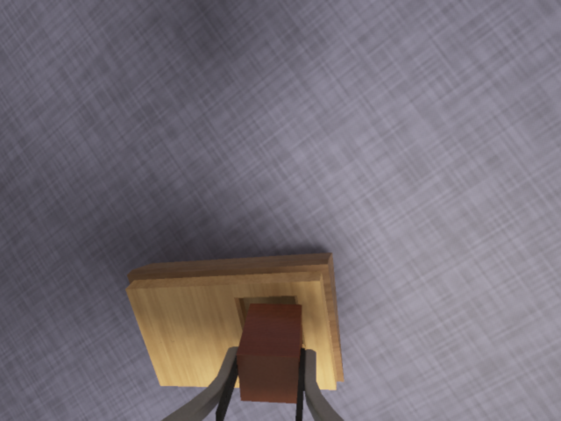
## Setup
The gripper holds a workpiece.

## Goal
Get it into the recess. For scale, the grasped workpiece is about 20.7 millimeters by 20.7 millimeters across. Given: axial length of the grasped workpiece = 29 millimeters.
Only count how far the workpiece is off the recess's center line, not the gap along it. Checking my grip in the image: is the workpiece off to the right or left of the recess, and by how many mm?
Right, 2.7 mm

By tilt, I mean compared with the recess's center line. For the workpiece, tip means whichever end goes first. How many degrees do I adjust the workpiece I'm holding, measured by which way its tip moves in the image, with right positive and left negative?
5°

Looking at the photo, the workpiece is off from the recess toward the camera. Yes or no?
Yes

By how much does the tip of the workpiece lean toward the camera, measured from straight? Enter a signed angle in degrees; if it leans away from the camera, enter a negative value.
-2°

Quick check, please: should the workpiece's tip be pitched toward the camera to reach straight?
Yes

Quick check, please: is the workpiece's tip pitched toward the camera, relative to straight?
No

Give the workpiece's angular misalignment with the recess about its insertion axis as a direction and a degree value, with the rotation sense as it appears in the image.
clockwise 8 deg

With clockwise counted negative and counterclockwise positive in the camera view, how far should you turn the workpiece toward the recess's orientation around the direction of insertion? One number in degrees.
+8°
